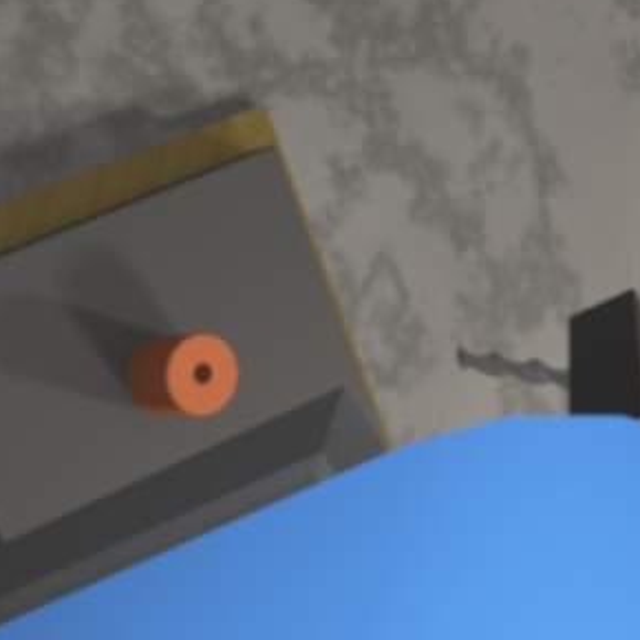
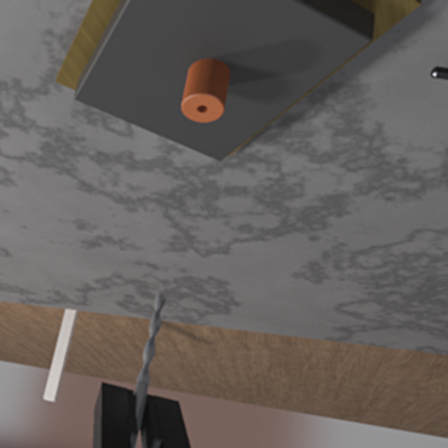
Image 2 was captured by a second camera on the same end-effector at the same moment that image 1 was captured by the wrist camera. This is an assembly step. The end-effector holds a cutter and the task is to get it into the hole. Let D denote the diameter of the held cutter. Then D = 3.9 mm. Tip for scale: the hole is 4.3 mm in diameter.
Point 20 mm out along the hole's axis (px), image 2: (194, 153)
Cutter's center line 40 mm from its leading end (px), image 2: (137, 406)
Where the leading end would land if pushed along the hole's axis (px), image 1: (216, 369)
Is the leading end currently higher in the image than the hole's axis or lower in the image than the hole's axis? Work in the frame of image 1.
Higher
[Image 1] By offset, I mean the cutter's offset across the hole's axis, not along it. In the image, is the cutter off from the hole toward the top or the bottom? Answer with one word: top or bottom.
top
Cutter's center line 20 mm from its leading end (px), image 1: (541, 372)
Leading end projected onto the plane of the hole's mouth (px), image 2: (196, 113)
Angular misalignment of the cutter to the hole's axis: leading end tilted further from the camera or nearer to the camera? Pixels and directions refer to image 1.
Further
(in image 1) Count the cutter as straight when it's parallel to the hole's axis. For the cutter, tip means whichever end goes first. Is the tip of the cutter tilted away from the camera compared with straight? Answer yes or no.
yes
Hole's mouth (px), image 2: (202, 109)
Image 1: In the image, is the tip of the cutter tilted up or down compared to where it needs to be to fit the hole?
up
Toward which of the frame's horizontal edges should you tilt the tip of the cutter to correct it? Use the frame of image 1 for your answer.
Toward the bottom edge
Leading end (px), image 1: (461, 357)
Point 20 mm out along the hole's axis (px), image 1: (256, 371)
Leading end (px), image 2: (161, 295)
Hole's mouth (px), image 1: (202, 373)
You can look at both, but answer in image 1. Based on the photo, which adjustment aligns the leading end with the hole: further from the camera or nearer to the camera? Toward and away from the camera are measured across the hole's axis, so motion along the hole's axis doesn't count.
Nearer
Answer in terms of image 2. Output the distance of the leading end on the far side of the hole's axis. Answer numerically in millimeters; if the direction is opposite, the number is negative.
2.6
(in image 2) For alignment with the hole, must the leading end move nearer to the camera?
Yes
